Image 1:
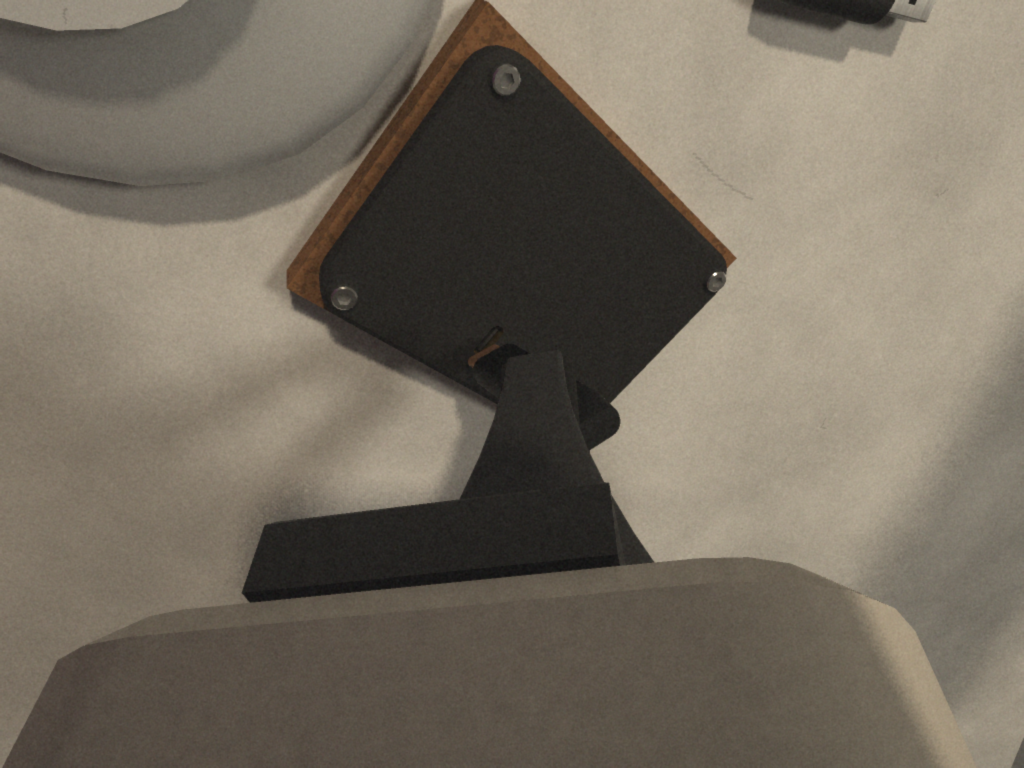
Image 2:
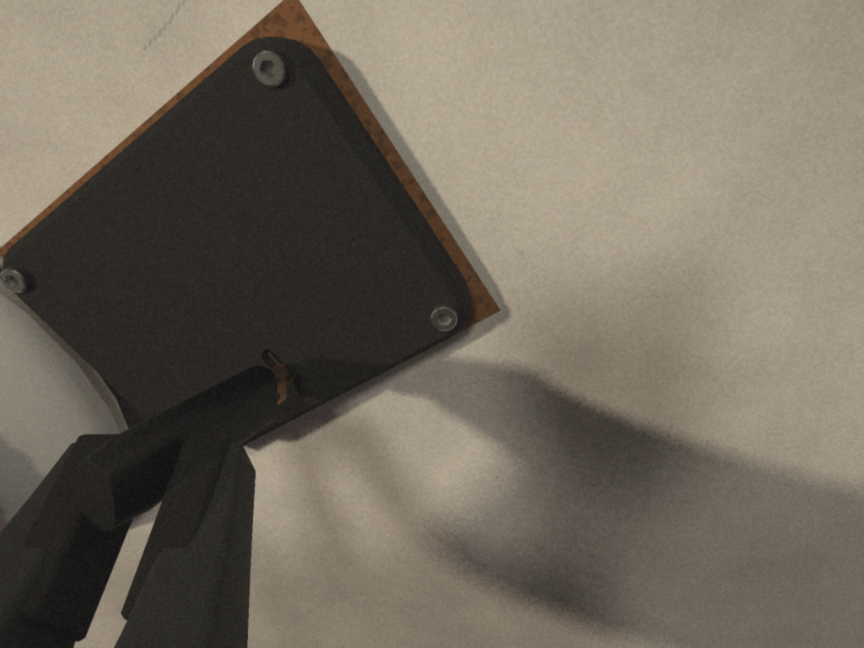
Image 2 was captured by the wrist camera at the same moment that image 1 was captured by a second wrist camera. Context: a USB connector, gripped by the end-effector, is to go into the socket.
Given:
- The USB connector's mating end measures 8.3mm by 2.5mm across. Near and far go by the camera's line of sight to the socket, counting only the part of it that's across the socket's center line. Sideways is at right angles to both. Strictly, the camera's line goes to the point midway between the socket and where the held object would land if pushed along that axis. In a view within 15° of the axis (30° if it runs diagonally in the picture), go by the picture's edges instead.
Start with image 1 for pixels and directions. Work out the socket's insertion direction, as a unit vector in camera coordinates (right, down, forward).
[-0.28, -0.56, 0.78]

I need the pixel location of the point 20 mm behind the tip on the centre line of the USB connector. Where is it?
[523, 382]

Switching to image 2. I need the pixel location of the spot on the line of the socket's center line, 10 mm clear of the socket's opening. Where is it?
[259, 393]

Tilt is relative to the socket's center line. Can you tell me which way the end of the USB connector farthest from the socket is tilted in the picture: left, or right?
Left

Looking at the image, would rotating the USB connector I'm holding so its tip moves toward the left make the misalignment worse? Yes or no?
No

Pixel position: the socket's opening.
[277, 366]

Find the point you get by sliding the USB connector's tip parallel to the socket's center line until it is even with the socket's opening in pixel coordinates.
[285, 376]

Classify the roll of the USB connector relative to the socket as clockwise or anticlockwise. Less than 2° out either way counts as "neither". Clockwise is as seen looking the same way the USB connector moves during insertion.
Clockwise

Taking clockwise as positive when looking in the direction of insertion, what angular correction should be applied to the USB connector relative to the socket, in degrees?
-33.3°

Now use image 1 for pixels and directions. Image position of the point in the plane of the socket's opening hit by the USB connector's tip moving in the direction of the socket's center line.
[480, 350]

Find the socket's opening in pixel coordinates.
[488, 341]

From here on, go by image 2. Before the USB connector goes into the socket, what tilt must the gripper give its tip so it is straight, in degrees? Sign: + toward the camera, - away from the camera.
+6.7°

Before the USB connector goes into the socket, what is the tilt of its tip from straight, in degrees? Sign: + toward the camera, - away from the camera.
-6.7°

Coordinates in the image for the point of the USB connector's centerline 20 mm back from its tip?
[222, 418]

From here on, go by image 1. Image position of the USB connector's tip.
[483, 355]

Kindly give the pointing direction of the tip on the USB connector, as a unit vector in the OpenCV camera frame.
[-0.45, -0.31, 0.83]

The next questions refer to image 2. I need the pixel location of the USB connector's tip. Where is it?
[281, 382]

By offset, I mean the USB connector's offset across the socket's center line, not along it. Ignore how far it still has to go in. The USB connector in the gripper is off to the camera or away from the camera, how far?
Away from the camera, 1.2 mm.

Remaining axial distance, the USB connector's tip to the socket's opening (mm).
2.3 mm
